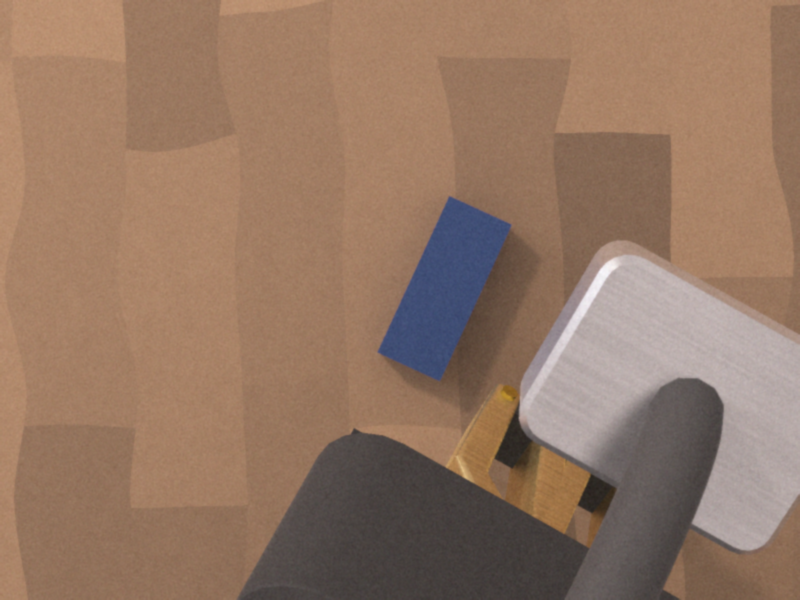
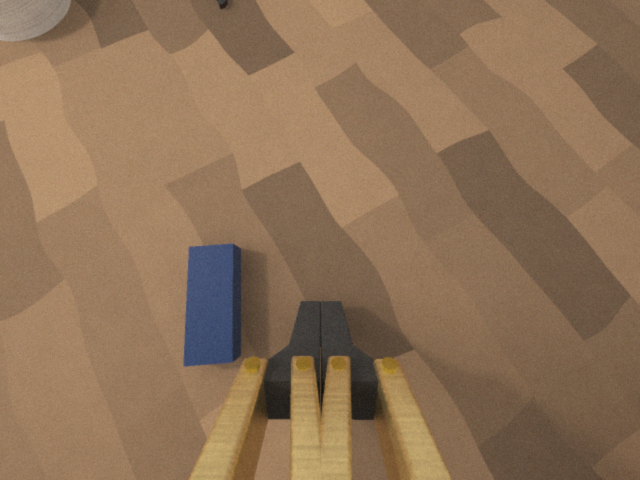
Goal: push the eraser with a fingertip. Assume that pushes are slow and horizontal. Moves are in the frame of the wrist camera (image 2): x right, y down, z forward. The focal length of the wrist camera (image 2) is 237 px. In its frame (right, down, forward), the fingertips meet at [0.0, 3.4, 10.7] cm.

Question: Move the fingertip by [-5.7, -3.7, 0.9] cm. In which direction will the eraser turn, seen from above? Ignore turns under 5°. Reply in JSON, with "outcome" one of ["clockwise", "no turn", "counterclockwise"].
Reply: {"outcome": "counterclockwise"}

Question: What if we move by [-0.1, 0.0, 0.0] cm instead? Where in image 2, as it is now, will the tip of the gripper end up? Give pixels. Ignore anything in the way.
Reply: [318, 315]

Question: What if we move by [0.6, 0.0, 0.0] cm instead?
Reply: [334, 316]
